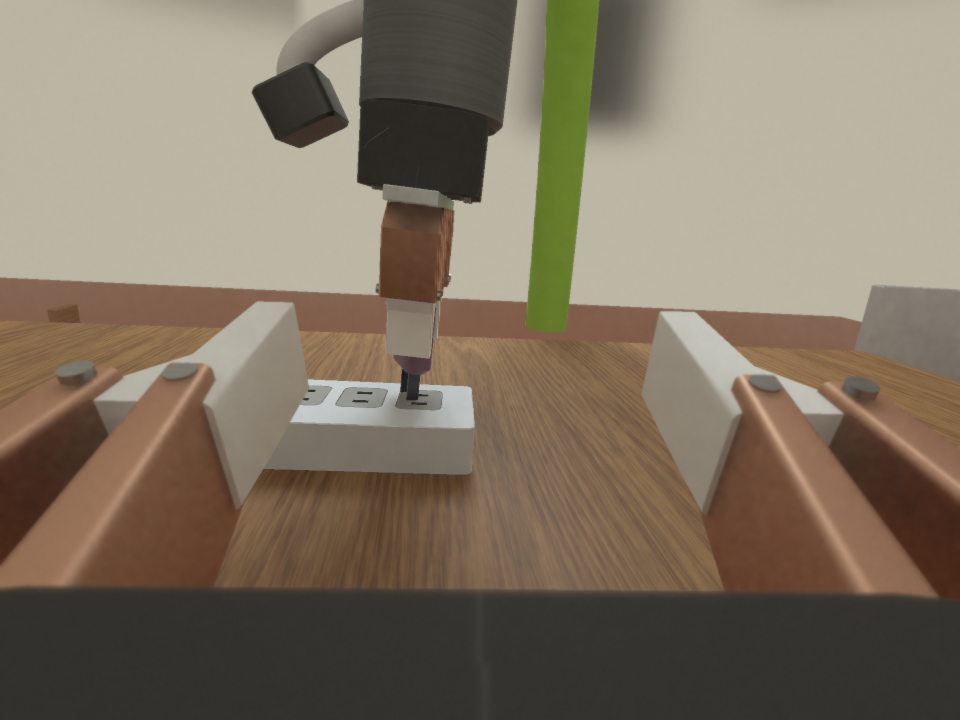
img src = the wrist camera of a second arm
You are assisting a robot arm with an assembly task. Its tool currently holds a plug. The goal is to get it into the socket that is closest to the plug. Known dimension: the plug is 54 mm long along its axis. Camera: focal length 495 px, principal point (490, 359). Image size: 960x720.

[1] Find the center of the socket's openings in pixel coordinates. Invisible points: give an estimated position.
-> (419, 399)
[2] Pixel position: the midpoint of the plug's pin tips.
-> (408, 395)
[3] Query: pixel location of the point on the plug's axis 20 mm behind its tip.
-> (411, 361)
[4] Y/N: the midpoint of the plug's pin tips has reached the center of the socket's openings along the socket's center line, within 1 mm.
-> yes
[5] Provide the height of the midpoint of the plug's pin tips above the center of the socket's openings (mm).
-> 0.4 mm
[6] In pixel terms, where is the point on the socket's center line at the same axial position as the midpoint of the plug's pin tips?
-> (419, 398)
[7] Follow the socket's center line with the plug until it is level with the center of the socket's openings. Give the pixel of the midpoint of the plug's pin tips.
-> (408, 396)
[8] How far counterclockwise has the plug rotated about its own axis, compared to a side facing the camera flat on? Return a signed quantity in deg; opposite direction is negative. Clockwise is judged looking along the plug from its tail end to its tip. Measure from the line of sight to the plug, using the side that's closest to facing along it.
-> 18
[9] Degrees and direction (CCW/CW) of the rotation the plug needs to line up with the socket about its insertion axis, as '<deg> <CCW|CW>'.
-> 21 CW
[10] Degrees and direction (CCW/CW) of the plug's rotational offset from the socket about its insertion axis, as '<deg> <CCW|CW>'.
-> 21 CCW
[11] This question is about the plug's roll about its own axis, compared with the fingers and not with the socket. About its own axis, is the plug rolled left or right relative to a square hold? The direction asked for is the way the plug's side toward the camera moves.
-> right
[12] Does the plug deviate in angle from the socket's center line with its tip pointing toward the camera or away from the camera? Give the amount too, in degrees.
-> 0 degrees
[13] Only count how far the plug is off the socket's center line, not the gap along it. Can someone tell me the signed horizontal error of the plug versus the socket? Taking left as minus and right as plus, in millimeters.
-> -6.1 mm
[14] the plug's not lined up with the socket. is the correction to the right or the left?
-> to the right
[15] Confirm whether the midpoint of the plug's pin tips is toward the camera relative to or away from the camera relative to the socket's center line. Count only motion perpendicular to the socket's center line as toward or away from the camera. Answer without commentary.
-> away
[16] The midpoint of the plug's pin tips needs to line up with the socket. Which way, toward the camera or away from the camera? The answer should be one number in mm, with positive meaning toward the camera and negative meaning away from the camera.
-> 3.9
